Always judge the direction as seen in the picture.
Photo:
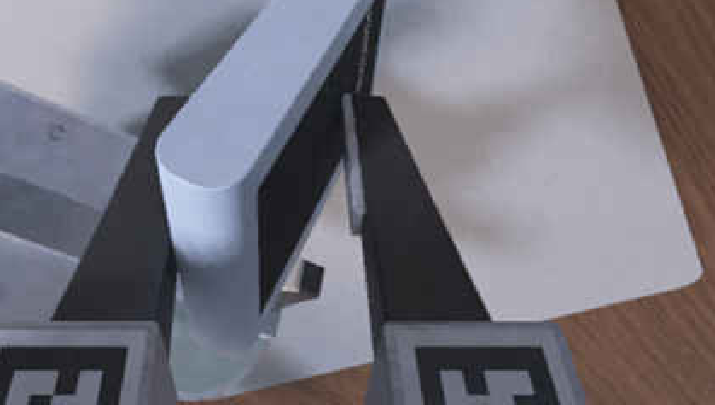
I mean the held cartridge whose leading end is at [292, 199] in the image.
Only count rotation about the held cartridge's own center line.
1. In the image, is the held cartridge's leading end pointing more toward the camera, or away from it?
Away
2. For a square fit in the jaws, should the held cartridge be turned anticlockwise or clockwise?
Anticlockwise
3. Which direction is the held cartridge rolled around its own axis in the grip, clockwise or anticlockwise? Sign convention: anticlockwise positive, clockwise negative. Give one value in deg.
-27.5
